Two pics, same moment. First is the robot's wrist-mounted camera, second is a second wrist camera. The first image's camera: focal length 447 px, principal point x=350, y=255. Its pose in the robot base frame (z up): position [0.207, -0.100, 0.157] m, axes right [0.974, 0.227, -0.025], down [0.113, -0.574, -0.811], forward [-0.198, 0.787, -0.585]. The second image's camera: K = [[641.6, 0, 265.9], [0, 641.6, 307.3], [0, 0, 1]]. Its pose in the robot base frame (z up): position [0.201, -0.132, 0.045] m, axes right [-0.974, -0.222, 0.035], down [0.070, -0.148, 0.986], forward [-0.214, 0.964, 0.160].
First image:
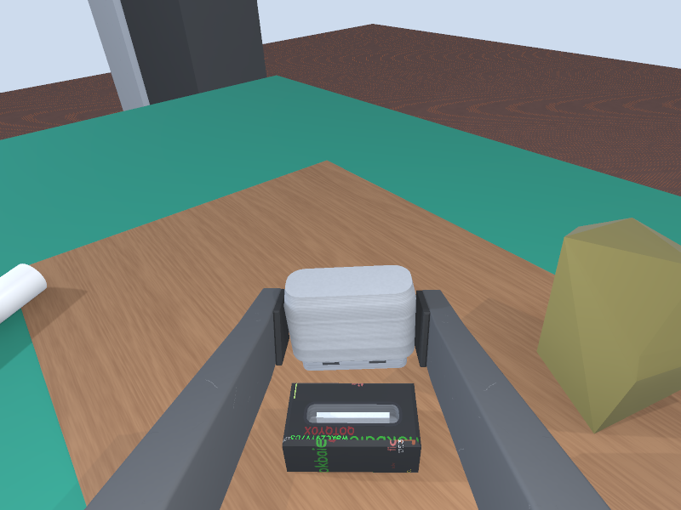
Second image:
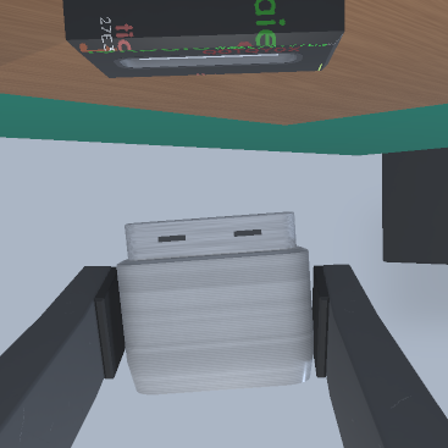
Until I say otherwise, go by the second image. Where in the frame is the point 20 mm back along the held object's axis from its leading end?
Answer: x=218, y=319
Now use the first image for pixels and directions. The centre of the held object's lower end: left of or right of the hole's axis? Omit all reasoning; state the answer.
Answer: right
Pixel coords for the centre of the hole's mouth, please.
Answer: x=352, y=413
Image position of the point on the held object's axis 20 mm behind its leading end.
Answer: x=351, y=314
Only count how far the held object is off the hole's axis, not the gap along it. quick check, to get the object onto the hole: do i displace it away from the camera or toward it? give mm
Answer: away from the camera, 1 mm
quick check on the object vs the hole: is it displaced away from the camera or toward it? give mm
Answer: toward the camera, 1 mm
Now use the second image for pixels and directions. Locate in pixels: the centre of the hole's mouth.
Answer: x=209, y=60
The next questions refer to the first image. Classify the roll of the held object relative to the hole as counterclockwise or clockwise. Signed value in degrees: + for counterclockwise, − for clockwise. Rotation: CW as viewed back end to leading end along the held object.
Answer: +1
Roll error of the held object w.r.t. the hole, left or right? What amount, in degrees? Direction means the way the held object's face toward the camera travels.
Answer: 1° right
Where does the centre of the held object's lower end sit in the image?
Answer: x=354, y=360
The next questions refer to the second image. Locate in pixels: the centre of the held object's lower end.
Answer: x=209, y=217
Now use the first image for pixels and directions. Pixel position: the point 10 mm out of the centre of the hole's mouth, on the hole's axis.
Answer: x=352, y=395
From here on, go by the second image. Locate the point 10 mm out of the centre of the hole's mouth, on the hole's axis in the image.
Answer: x=211, y=116
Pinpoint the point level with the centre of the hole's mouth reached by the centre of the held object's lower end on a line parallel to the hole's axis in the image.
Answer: x=202, y=60
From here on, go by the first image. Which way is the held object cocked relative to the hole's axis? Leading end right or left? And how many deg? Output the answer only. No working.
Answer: 2° right
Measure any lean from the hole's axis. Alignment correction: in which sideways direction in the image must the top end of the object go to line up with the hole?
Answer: Right
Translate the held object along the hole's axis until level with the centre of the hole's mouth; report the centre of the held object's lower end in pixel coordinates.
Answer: x=356, y=415
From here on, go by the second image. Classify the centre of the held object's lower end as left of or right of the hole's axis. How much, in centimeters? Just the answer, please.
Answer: 0.1 cm left
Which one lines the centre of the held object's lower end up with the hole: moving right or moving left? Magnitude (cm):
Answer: 0.1 cm right
